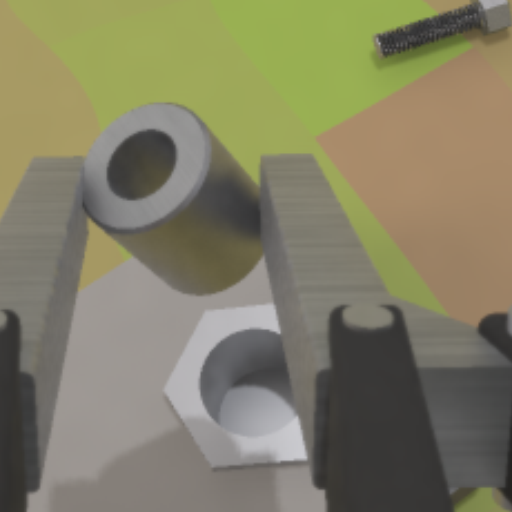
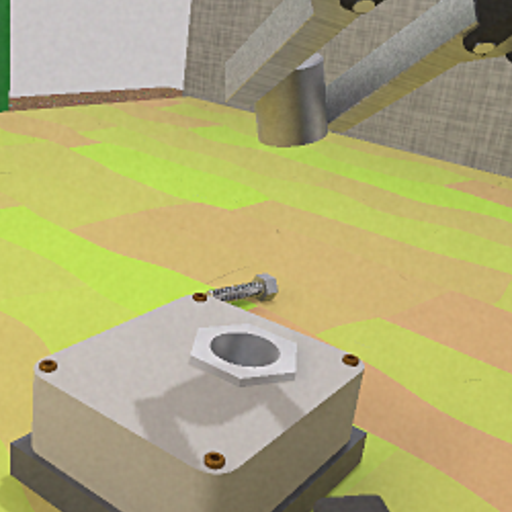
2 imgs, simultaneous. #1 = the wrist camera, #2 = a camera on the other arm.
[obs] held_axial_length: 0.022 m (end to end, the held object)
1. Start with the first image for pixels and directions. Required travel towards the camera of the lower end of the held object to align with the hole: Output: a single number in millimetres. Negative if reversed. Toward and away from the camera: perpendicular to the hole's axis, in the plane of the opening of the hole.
-4
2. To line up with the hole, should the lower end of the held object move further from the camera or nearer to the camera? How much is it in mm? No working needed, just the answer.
further, 4 mm
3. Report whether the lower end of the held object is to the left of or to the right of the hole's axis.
right
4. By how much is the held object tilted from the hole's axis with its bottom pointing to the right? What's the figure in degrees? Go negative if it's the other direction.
14
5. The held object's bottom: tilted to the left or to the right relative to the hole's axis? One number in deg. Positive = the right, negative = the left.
14
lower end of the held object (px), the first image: (209, 232)
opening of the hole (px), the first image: (253, 381)
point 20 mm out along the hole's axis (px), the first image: (238, 345)
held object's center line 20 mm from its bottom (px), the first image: (148, 171)
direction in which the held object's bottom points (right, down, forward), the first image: [0.44, 0.52, 0.73]
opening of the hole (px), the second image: (245, 349)
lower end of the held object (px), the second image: (292, 135)
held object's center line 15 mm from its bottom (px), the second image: (288, 84)
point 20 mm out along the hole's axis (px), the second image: (252, 293)
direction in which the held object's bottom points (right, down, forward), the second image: [0.15, 0.89, 0.44]
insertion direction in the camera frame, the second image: [-0.08, 0.93, 0.36]
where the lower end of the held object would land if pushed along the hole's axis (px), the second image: (260, 352)
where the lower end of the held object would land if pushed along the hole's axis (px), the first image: (273, 395)
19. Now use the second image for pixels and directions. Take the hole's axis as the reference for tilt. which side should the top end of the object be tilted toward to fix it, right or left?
right
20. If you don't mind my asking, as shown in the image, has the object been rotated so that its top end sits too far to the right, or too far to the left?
Its top end sits 12° too far to the left.
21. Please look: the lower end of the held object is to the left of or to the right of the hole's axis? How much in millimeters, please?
right, 5 mm
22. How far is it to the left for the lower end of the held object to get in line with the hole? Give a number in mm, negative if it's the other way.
5
